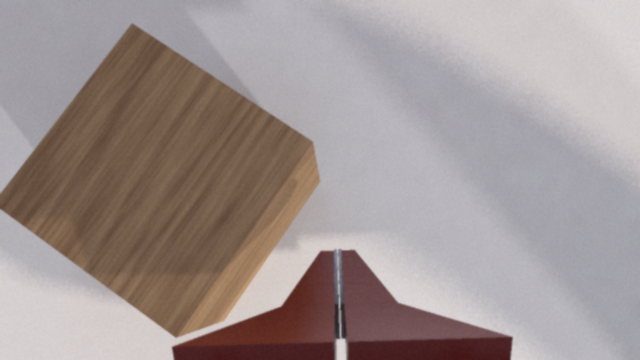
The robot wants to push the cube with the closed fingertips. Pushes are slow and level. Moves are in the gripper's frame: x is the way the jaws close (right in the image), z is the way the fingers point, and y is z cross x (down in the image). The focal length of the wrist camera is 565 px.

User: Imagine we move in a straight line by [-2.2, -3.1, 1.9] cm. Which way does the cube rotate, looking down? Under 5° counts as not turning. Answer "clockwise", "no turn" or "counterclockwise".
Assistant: counterclockwise

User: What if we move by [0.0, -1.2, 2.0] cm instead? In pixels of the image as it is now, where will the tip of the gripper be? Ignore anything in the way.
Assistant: [335, 184]

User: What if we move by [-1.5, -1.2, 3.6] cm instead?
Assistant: [280, 167]

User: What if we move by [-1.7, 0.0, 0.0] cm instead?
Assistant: [264, 267]

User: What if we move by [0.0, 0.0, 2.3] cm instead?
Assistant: [336, 222]

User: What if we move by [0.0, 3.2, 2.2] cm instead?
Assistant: [340, 325]

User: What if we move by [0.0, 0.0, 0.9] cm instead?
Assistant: [337, 246]
